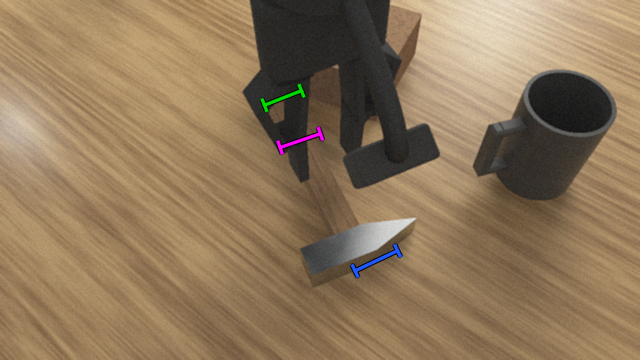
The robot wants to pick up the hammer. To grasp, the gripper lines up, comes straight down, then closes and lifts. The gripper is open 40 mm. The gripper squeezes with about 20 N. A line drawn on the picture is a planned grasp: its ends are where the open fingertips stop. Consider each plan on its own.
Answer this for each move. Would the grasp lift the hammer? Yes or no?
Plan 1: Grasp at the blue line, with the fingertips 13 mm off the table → No
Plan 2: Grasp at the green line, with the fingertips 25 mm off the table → No
